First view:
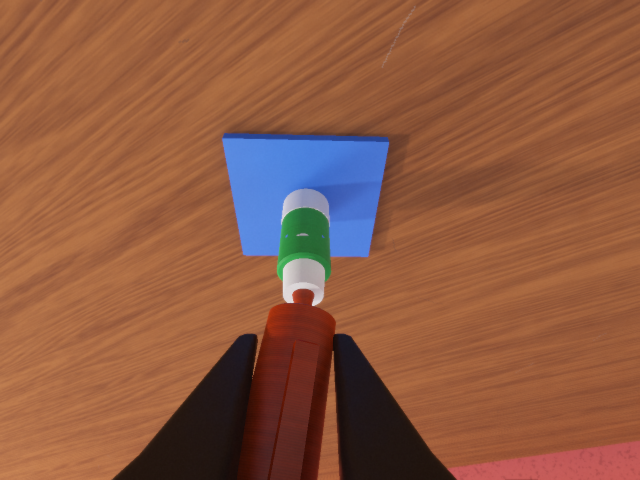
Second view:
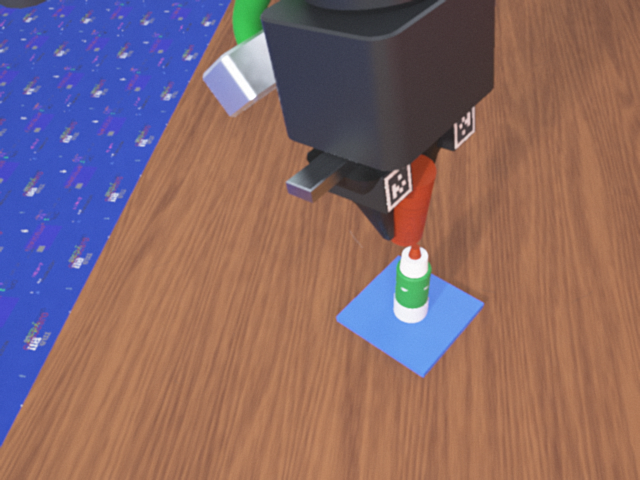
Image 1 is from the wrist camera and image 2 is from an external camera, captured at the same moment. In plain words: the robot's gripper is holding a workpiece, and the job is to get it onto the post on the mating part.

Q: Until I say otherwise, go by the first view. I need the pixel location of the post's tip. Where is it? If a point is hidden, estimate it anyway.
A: (302, 312)
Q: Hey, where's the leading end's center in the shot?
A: (302, 318)
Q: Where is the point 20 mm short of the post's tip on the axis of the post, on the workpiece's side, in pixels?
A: (300, 385)
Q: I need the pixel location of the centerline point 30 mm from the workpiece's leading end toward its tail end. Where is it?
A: (276, 462)
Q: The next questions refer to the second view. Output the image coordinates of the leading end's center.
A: (404, 231)
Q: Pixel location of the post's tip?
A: (415, 246)
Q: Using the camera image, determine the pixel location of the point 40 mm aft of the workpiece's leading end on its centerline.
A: (413, 178)
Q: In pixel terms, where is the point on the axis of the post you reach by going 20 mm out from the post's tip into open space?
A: (418, 215)
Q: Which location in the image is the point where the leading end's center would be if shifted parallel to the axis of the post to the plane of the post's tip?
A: (404, 240)
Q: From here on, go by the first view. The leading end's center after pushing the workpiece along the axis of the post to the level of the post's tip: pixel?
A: (303, 297)
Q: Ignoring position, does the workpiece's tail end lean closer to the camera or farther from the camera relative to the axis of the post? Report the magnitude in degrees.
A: Farther, 10°
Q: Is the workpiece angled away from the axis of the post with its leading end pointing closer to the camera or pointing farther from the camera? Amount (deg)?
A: Closer, 10°
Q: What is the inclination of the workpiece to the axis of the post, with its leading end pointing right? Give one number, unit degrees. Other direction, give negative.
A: 8
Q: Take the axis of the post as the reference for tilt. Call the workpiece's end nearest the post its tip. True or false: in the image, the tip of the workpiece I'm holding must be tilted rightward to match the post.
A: False
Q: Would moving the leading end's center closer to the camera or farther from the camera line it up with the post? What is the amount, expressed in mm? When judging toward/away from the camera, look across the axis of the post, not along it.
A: Farther, 6.5 mm
